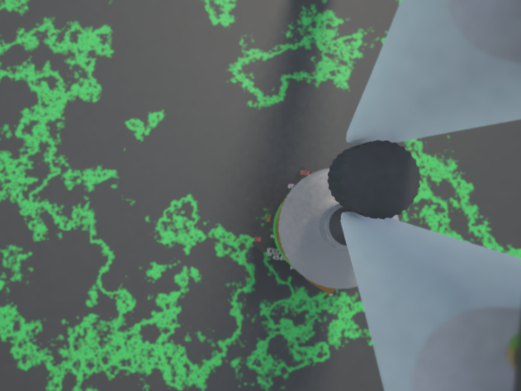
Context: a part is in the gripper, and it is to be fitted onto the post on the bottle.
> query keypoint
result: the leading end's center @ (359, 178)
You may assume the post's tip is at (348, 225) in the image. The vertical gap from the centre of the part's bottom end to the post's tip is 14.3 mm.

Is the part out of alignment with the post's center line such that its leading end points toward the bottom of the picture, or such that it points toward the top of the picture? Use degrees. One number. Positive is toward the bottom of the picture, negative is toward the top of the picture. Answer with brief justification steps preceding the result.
Leading end at (359, 178)
20 mm back along its center line: (373, 179)
If it were straight, that would be at (374, 170)
The difference has a component of 8.8 px toward the bottom of the picture
At about 2.61 px/mm, that's 8.8 / 2.61 = 3.4 mm
Its rear end leans asin(3.4 / 20) = 10° that way, so its leading end points toward the top of the picture
Final answer: -10
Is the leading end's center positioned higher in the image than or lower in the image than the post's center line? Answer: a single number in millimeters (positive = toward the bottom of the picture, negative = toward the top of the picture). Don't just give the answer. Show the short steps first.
Leading end at (359, 178), post at (348, 225)
Gap along the axis ≈ 14.3 mm
Pushed straight on, it lands at (351, 183)
Its miss has a component of 42.5 px toward the top of the picture
Scale that way ≈ 2.13 px/mm
Offset = 42.5 / 2.13 = 20.0 mm
Final answer: -20.0
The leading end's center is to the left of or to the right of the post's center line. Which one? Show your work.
Leading end at (359, 178), post at (348, 225)
Gap along the axis ≈ 14.3 mm
Pushed straight on, it lands at (351, 183)
Its miss has a component of 4.2 px to the right
Scale that way ≈ 2.14 px/mm
Offset = 4.2 / 2.14 = 2.0 mm
Final answer: right
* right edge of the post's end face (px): (372, 225)
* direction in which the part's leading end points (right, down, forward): [0.02, -0.05, 1.00]
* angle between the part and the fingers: 0°
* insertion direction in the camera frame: [0.01, 0.12, 0.99]
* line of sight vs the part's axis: 14°
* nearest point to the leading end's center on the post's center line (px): (356, 225)
